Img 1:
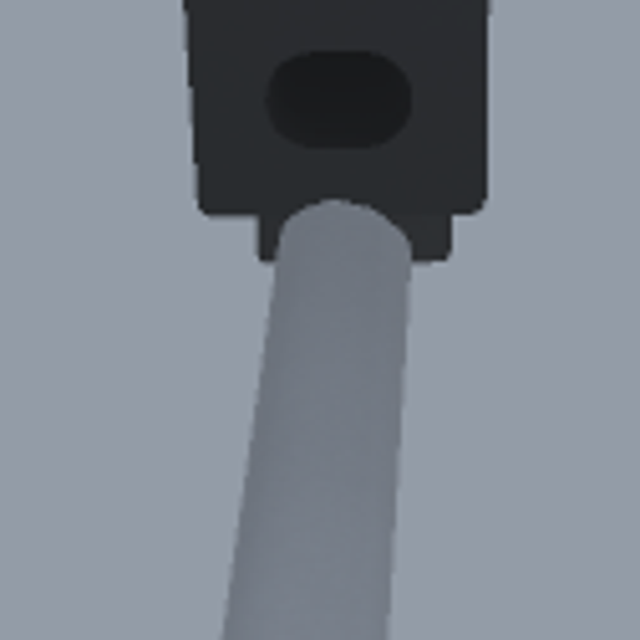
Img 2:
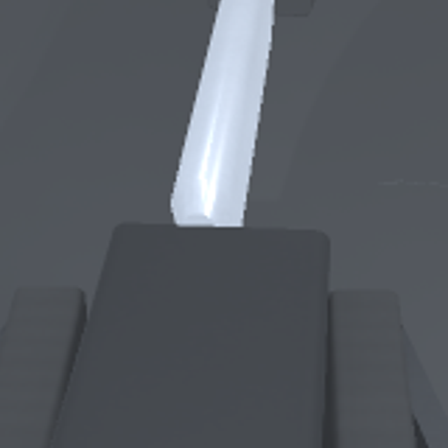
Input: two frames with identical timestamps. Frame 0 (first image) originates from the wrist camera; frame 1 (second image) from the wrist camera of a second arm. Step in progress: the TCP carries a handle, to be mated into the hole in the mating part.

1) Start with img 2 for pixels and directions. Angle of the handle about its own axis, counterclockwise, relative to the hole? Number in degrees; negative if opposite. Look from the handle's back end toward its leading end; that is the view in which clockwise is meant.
-14

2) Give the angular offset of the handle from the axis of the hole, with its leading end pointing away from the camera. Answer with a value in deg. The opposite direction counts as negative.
-2

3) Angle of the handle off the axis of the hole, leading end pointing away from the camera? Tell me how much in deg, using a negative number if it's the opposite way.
-2

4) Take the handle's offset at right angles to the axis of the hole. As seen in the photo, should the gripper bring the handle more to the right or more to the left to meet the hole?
It should bring it more to the right.

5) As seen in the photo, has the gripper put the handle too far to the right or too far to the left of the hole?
It has put it too far to the left.

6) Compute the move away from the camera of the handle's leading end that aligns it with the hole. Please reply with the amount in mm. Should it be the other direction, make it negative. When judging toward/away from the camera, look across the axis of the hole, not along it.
0

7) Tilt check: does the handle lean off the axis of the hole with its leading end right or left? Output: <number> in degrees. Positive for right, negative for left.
0
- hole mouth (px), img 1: (338, 100)
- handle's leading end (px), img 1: (347, 226)
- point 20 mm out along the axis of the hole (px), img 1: (332, 216)
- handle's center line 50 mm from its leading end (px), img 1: (309, 602)
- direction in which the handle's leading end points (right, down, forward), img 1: [0.05, -0.65, 0.76]
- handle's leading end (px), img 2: (201, 238)
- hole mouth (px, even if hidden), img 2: (222, 330)
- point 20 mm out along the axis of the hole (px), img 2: (238, 221)
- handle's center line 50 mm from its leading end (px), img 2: (240, 49)
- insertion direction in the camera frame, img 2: [-0.07, 0.55, -0.83]
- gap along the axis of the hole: 15 mm
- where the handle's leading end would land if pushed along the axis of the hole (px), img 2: (186, 321)
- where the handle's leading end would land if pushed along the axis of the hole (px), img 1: (351, 141)

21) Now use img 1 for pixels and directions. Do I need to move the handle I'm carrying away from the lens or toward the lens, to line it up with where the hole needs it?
I need to move it toward the lens.
